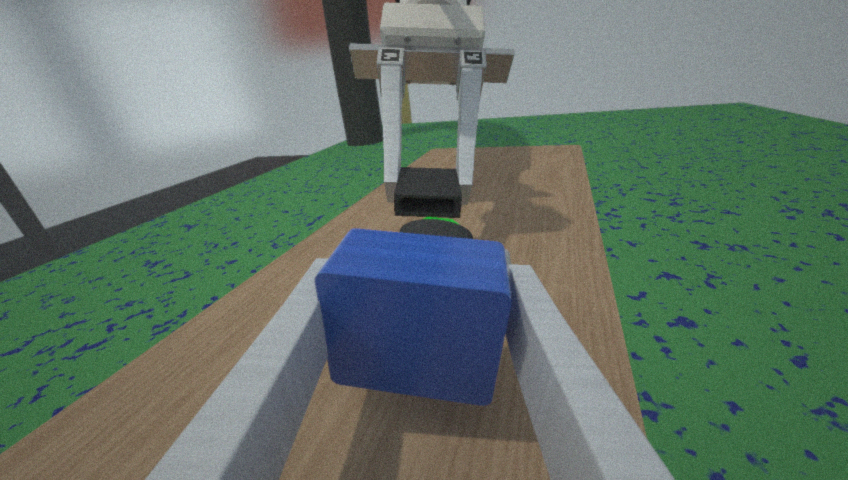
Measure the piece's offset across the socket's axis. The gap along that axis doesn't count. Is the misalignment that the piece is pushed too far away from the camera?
Yes

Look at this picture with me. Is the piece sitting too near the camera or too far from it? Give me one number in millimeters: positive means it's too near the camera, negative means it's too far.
-2 mm

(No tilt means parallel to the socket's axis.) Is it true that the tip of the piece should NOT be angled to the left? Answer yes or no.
no

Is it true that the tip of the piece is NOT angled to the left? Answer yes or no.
yes

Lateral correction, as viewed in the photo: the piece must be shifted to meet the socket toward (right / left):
Left
